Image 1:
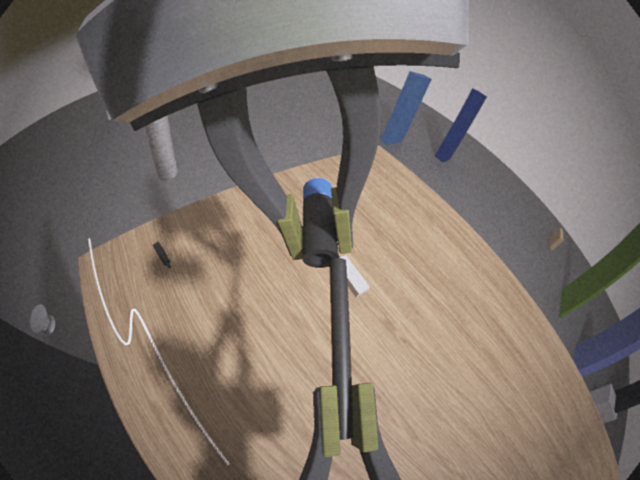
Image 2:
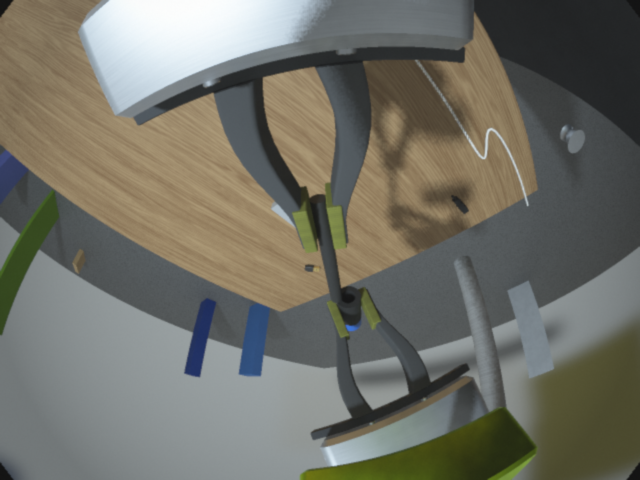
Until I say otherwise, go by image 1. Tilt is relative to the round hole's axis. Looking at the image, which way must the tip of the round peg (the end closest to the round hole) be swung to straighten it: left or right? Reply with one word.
left

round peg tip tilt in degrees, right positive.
2

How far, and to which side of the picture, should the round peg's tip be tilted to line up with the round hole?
2° to the left

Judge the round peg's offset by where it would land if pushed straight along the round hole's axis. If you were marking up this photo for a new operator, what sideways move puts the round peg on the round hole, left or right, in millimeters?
Left, 8.0 mm

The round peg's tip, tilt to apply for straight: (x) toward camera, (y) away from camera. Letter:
y
